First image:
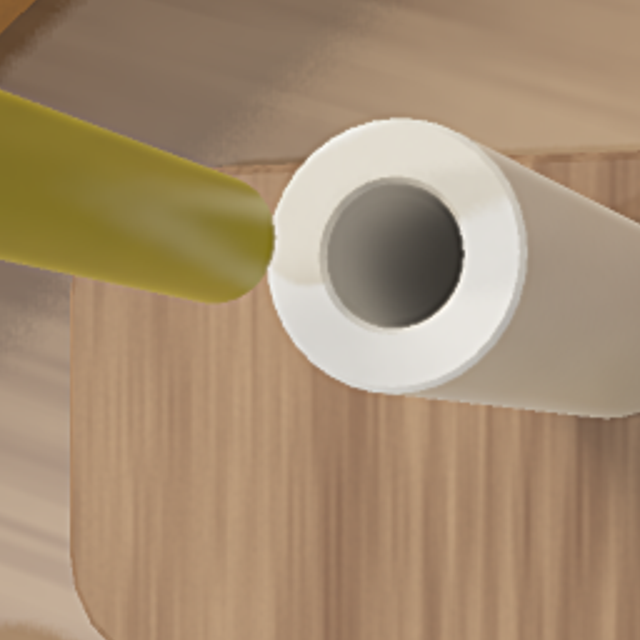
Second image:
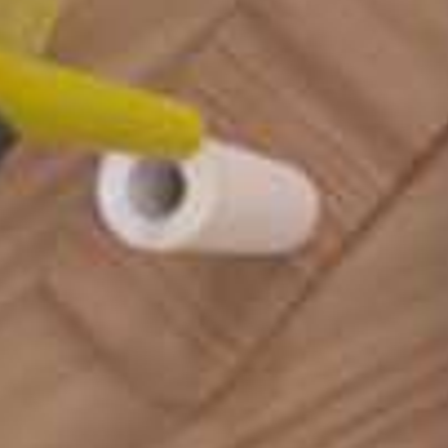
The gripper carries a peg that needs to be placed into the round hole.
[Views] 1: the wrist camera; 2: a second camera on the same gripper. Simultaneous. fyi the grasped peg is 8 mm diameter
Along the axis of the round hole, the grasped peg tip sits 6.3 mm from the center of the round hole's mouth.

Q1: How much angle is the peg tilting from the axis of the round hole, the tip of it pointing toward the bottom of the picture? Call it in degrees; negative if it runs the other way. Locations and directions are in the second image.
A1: -2
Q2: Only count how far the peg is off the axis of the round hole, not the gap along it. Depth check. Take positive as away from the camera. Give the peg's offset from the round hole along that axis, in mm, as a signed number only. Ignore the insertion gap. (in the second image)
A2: -4.7
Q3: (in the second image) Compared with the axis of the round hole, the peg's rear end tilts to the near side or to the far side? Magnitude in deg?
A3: 1° to the far side
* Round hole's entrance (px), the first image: (393, 255)
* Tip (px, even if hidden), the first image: (218, 240)
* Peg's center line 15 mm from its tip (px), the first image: (118, 211)
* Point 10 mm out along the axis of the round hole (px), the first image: (336, 238)
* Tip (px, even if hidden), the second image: (180, 133)
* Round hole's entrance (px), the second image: (154, 187)
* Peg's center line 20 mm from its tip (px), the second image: (107, 117)
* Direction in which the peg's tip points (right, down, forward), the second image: [0.30, -0.04, 0.95]
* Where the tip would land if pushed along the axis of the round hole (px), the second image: (197, 138)
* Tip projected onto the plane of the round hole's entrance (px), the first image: (258, 250)
